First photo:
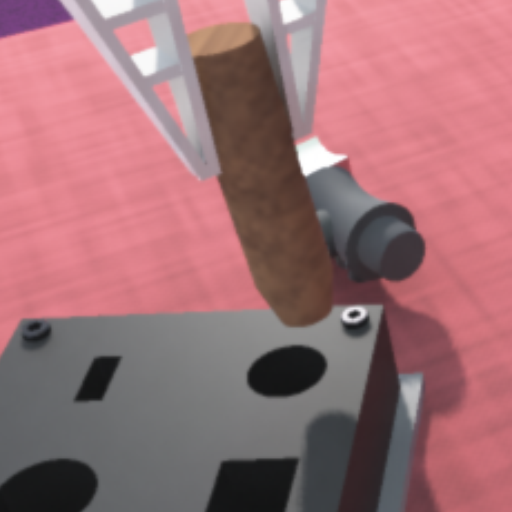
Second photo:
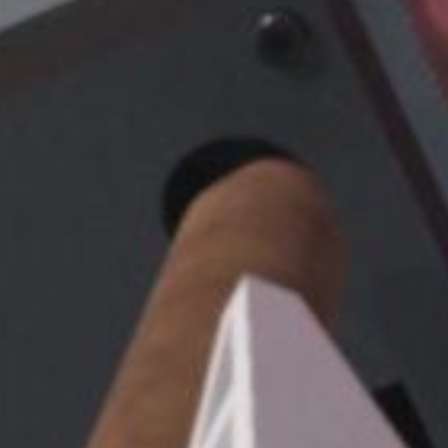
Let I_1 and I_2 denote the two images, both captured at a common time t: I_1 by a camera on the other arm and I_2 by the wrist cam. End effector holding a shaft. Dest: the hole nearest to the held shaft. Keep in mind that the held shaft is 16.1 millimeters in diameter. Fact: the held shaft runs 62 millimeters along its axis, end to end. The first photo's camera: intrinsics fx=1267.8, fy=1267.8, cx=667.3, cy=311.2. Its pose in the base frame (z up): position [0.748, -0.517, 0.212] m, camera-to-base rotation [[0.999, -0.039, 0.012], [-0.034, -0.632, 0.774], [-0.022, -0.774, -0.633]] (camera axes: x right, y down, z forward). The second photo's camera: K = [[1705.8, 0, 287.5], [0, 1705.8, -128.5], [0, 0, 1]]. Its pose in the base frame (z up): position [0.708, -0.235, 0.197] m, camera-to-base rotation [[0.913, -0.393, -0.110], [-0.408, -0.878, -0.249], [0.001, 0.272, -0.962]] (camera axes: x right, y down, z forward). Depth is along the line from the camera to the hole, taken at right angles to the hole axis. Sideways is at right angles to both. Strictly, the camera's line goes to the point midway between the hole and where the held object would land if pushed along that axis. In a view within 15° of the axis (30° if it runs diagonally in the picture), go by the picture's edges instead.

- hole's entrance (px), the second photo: (239, 208)
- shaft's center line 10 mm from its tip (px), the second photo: (261, 255)
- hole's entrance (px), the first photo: (287, 370)
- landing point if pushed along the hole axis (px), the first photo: (318, 357)
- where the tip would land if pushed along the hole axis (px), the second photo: (275, 156)
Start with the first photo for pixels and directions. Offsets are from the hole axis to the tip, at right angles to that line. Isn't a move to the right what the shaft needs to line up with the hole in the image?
No
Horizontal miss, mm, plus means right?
7 mm
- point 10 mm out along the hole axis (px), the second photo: (237, 253)
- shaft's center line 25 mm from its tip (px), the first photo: (272, 210)
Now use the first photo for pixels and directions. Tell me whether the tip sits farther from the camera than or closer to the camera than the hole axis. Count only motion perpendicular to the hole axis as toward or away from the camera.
farther
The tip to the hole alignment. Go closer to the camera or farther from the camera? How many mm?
2 mm closer
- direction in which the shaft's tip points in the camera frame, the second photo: [0.12, -0.22, 0.97]
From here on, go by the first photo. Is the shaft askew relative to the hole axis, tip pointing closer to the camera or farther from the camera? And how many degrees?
7 degrees closer
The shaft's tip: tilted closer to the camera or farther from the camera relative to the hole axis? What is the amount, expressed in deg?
7 degrees closer
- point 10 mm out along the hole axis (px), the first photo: (276, 335)
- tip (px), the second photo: (274, 211)
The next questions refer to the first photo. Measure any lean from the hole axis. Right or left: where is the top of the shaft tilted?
left
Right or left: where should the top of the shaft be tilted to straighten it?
right
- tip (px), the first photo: (306, 312)
